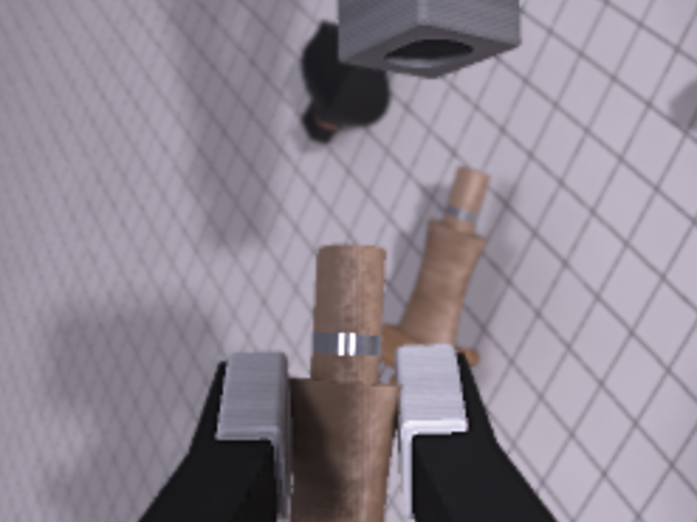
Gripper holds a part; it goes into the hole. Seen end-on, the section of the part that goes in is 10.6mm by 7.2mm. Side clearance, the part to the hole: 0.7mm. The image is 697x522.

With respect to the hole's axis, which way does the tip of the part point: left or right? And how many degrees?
3.1° right

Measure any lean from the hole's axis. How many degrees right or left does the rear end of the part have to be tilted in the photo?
3.1° right.
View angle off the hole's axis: 72.6°
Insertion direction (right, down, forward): [0.01, -1.00, 0.04]
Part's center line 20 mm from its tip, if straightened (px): [351, 403]
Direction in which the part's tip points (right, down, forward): [0.06, -1.00, -0.02]

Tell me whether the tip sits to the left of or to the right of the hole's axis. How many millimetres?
10 mm left

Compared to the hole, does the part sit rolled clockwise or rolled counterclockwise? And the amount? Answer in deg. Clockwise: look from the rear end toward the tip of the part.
7.6° counterclockwise
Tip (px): [351, 247]

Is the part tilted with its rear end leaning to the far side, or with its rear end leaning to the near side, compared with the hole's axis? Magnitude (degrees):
3.2° to the far side

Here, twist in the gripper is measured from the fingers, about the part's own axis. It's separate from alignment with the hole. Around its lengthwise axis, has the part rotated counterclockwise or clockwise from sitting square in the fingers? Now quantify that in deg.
25.5° clockwise

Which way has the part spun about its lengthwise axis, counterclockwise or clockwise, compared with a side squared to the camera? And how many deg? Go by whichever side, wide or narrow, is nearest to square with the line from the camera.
24.6° clockwise
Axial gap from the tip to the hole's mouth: 23 mm
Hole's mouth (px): [428, 53]
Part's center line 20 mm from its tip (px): [342, 402]

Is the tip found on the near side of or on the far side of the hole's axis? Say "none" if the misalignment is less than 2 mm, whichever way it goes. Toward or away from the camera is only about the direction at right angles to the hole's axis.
Far side

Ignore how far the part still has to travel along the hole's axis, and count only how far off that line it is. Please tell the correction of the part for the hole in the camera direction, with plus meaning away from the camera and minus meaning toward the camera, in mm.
-10 mm
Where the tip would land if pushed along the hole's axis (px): [350, 76]
